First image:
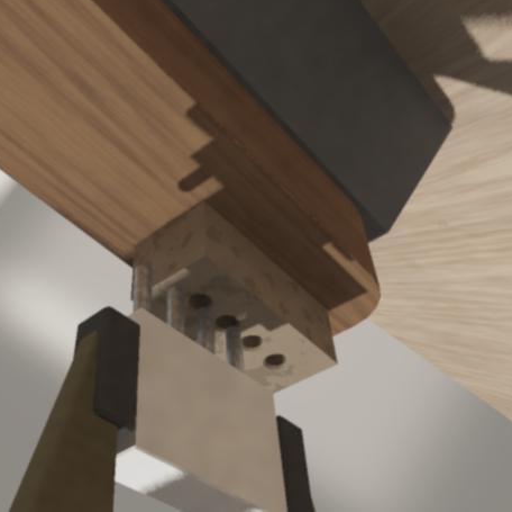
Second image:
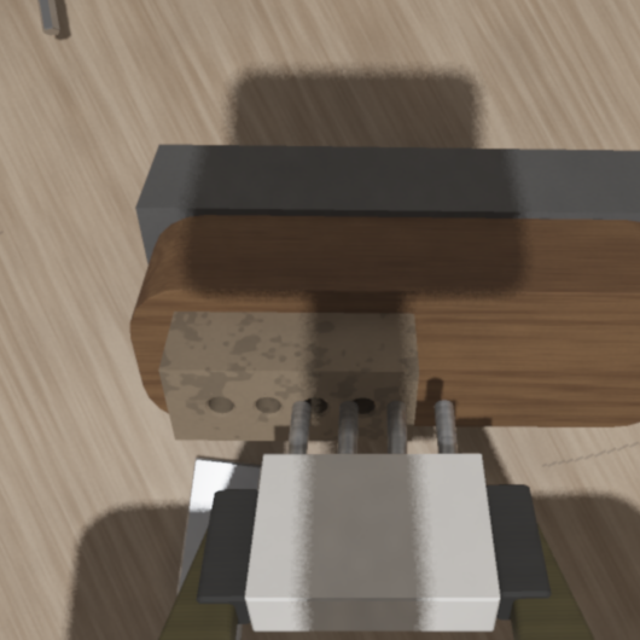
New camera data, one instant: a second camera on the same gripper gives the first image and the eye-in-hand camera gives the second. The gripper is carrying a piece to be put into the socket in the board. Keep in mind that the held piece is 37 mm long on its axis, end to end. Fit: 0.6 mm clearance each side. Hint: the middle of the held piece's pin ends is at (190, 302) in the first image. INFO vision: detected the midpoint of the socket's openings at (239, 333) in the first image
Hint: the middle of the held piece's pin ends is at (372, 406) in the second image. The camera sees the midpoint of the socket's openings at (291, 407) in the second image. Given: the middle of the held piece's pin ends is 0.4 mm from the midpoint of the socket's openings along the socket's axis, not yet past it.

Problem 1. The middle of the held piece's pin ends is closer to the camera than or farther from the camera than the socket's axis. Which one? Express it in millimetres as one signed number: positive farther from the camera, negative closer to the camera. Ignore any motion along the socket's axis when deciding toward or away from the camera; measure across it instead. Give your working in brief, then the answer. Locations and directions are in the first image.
The first image: leading end at (190, 302), socket at (239, 333)
The second image: leading end at (372, 406), socket at (291, 407)
Let g be the gap along the axis, d the offset away from the first image's camera, and s the offset to the right in the first image
s ≈ -9.0 mm
In the first image it looks -6.2 mm out along the axis: 0.79 g + 0.61 d + 0.02 s = -6.2
In the second image it looks -1.1 mm out along the axis: 0.76 g - 0.35 d + 0.55 s = -1.1
Solving: g = 0.3 mm, d = -10.3 mm
Answer: -10.3
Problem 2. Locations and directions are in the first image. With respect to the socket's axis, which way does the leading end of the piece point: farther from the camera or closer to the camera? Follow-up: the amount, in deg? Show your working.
If it were straight, the piece would be seen about 50° from end-on
It's seen about 51° from end-on
Its tail end leans 51 - 50 = 1° farther from the camera, so its leading end points closer to the camera
Answer: closer, 1°
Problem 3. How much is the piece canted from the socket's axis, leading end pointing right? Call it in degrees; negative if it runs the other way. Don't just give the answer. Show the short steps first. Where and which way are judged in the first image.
Leading end at (190, 302)
30 mm back along its center line: (194, 456)
If it were straight, that would be at (191, 454)
The difference has a component of 2.2 px right
At about 6.57 px/mm, that's 2.2 / 6.57 = 0.3 mm
Its tail end leans asin(0.3 / 30) = 1° that way, so its leading end points left
Answer: -1
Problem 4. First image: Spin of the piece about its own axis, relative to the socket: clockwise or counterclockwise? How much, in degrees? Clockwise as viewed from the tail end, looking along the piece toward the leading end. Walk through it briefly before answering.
Across its leading end, its midline runs from (184, 306) to (196, 298)
Matched to the socket, that would run from (183, 306) to (197, 298)
So it's rolled about 2° counterclockwise
Answer: counterclockwise, 2°
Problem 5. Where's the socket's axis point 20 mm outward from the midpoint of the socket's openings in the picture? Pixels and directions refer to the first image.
(246, 427)
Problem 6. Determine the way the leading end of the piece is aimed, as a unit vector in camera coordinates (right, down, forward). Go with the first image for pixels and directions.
[-0.02, -0.68, 0.73]
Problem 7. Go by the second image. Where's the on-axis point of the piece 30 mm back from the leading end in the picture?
(372, 571)
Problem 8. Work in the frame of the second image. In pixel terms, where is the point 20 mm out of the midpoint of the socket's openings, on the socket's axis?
(283, 509)
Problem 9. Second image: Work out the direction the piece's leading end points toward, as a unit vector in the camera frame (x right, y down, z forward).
[0.01, -0.67, 0.74]
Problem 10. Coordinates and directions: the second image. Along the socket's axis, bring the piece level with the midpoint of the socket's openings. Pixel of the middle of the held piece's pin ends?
(372, 405)
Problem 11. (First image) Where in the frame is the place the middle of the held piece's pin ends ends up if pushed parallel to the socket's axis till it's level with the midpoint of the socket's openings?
(190, 300)
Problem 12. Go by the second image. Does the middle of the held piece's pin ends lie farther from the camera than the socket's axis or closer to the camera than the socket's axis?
closer
